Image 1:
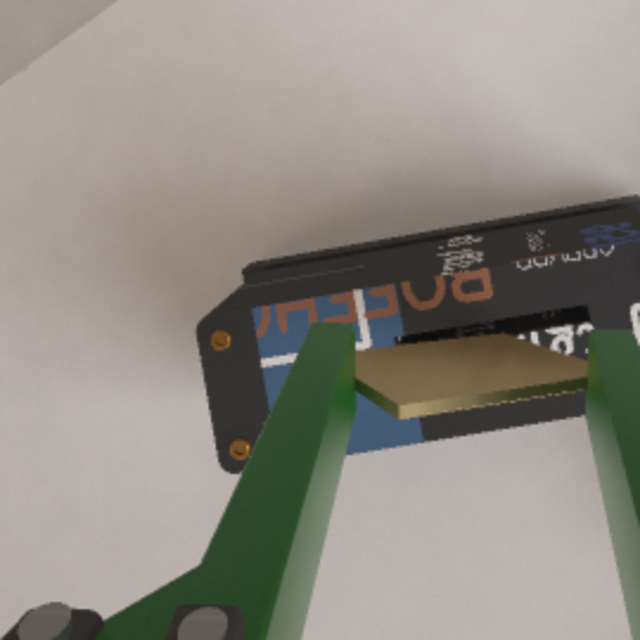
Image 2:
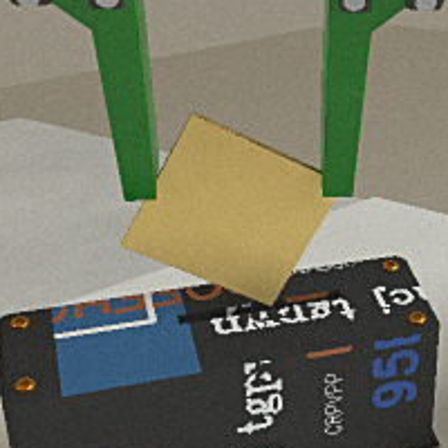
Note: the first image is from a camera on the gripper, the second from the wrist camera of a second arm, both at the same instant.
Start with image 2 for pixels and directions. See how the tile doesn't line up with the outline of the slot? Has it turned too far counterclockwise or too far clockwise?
clockwise
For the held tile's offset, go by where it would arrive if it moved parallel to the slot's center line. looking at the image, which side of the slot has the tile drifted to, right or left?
left
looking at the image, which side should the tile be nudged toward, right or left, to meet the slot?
right
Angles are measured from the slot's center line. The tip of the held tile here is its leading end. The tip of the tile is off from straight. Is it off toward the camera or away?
toward
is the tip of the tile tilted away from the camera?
no
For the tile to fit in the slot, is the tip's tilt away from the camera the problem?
No
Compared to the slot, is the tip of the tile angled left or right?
Left.
